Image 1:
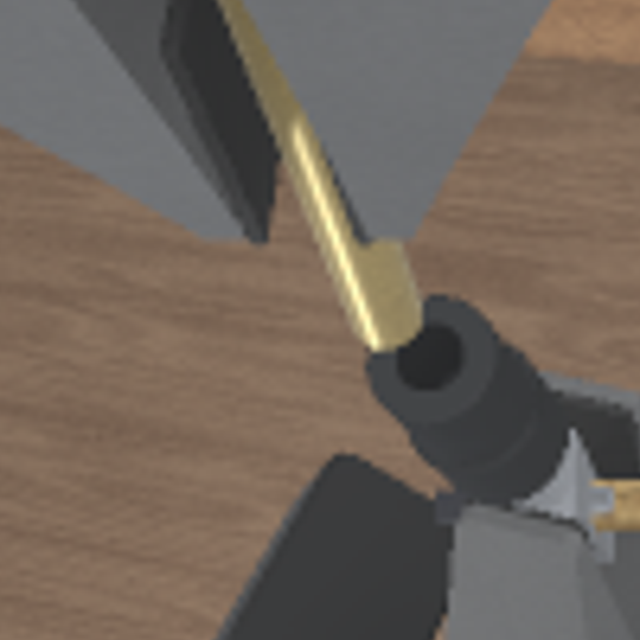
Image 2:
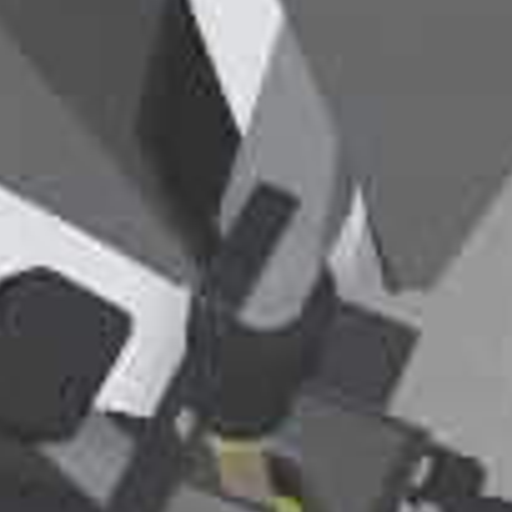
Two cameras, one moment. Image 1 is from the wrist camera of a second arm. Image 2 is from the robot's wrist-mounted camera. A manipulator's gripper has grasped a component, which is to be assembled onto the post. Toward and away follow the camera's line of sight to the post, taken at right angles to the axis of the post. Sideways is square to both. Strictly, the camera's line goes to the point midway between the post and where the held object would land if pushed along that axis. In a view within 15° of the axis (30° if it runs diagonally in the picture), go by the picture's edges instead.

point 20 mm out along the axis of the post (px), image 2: [216, 375]
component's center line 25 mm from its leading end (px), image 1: [508, 444]
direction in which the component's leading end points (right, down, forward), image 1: [-0.15, -0.44, -0.89]
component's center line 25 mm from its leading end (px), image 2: [268, 284]
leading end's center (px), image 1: [430, 357]
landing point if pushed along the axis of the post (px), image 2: [247, 414]

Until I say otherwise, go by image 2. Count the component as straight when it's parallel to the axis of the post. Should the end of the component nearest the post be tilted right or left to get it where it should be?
right

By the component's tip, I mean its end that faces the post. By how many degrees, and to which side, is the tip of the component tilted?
8° to the left
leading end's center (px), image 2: [241, 391]
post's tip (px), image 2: [231, 426]
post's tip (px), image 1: [387, 316]
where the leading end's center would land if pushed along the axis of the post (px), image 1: [412, 305]

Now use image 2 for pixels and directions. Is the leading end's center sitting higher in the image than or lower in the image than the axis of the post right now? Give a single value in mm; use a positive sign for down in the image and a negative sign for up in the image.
-1

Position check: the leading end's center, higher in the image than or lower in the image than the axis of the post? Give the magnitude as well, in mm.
1 mm higher

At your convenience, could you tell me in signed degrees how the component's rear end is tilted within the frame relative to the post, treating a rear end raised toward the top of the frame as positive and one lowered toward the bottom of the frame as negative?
+6°

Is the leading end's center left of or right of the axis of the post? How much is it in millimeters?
1 mm right

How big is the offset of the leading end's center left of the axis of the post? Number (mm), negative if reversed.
-1

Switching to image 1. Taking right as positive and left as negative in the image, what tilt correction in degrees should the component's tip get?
10°

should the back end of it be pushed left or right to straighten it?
left
